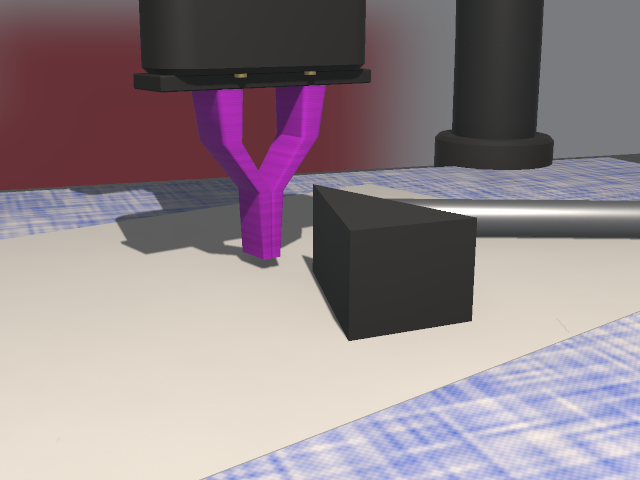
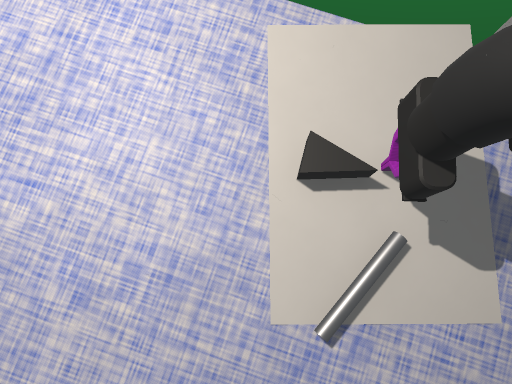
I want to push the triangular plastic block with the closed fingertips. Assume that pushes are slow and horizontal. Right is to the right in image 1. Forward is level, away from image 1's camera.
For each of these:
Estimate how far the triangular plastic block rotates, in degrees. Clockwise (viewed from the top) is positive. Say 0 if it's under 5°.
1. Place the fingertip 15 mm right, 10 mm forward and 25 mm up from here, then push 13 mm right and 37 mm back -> 0
